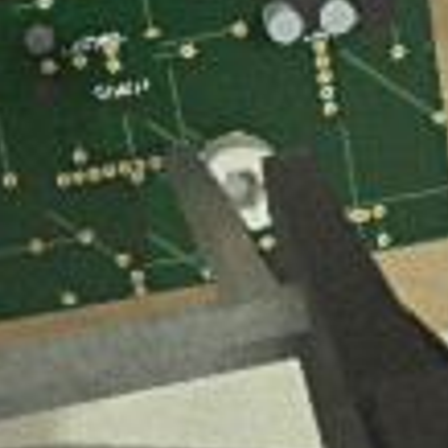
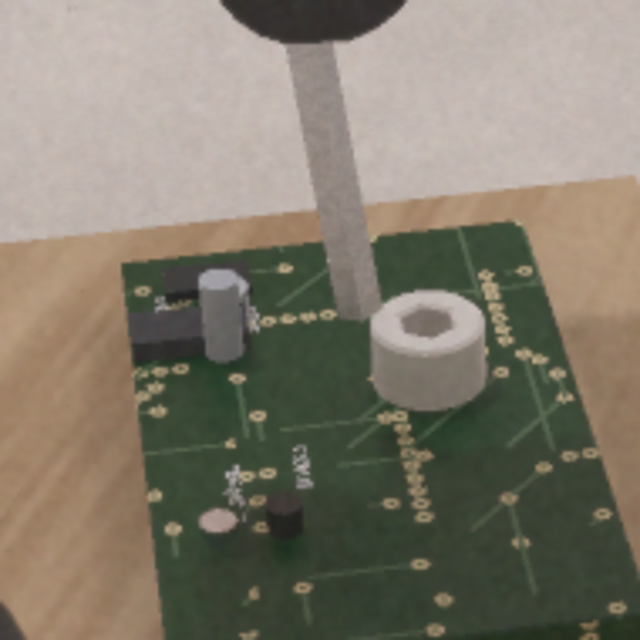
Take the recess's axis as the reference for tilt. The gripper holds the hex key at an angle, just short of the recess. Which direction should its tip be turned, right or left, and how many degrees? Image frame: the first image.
Right, 4 degrees
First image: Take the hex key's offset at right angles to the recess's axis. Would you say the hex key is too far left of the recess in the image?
Yes
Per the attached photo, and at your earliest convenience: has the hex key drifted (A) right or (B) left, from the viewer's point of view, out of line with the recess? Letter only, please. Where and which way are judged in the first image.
B
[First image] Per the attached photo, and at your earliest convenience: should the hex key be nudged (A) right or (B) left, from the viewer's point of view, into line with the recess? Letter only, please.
A
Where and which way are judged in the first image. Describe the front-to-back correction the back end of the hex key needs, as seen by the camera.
Leaning away from the camera
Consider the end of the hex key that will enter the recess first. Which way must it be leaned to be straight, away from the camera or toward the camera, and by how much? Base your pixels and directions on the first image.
Toward the camera, 6°
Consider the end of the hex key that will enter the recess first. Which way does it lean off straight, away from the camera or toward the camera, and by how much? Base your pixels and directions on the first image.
Away from the camera, 6°
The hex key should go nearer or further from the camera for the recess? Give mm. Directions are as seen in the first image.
Further, 6.6 mm.
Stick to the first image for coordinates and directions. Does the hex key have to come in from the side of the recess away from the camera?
No
